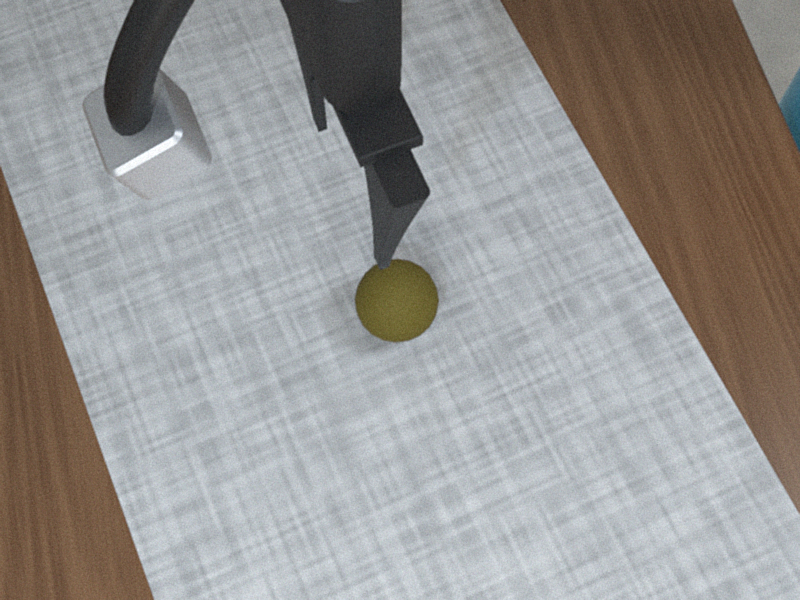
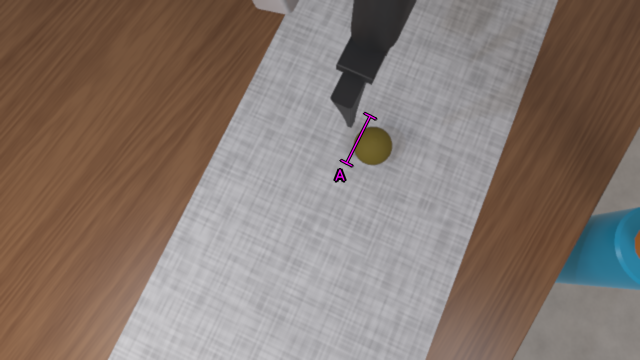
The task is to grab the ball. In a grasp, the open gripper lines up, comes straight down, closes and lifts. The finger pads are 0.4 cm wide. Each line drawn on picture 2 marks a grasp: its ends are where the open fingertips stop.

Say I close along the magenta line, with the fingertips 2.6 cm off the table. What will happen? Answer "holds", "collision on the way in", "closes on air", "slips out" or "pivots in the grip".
slips out
